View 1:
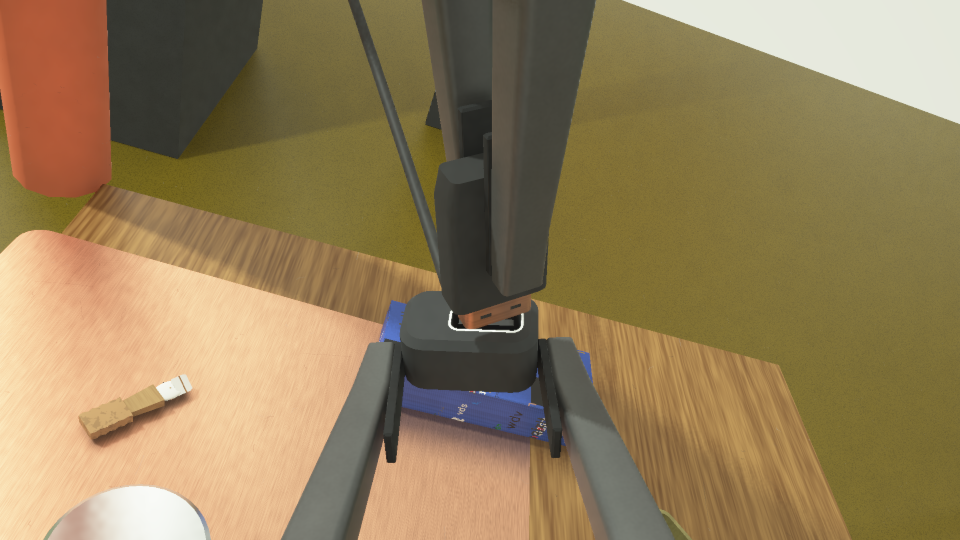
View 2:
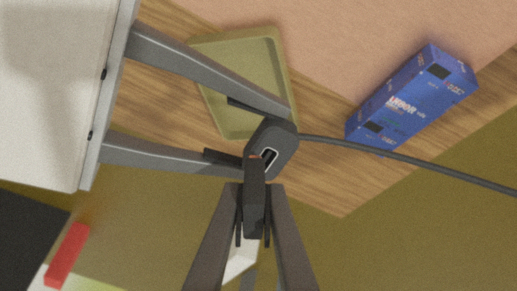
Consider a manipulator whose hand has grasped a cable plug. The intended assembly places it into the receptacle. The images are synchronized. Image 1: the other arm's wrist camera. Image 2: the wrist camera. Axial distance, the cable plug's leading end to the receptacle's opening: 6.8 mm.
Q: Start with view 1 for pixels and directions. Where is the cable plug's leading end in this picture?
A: (494, 311)
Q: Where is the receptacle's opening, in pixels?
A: (486, 319)
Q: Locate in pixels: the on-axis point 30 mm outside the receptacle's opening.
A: (483, 219)
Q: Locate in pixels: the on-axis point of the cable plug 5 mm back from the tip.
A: (494, 296)
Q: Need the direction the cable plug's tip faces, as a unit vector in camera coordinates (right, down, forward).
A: [0.02, 0.77, 0.64]
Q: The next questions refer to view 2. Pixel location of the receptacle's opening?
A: (264, 161)
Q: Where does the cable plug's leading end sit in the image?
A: (254, 168)
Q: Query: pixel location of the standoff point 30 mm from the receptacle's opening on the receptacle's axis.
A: (264, 197)
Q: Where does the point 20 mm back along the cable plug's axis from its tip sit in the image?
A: (254, 192)
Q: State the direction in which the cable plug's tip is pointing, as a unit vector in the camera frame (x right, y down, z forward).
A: [0.01, -0.53, 0.85]
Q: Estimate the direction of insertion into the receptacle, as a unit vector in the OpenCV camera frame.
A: [0.01, -0.53, 0.85]
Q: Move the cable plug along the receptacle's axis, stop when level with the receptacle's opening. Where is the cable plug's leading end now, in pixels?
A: (255, 161)
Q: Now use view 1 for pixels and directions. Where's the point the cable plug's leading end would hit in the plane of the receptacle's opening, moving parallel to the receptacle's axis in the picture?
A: (494, 332)
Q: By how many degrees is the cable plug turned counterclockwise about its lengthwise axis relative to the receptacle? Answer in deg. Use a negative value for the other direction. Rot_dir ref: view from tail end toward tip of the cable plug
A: 28
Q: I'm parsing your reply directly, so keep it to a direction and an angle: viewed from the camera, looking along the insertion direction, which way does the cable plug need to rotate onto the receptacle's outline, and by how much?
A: clockwise 28°
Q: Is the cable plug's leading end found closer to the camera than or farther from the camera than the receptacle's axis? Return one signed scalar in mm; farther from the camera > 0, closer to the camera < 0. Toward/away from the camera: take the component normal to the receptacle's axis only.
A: -4.6
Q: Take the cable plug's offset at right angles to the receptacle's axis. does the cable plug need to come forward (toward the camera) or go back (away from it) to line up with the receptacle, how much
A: back, 4.6 mm
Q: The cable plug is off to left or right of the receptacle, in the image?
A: Right
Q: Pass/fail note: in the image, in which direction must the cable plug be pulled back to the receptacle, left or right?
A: Left
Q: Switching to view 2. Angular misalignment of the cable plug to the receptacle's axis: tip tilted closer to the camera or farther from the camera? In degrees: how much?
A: 0°
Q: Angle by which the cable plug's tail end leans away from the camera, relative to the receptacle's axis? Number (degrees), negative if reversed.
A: 0
